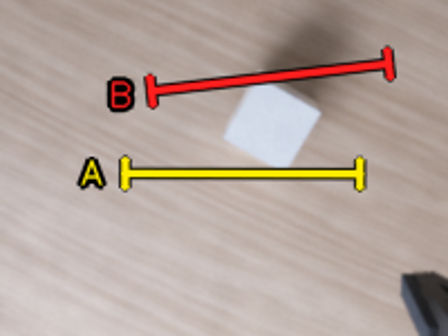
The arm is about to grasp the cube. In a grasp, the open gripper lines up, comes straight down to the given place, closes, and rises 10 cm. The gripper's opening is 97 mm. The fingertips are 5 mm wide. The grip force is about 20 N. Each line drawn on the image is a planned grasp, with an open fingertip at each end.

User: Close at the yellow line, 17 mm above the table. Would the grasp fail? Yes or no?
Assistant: Yes
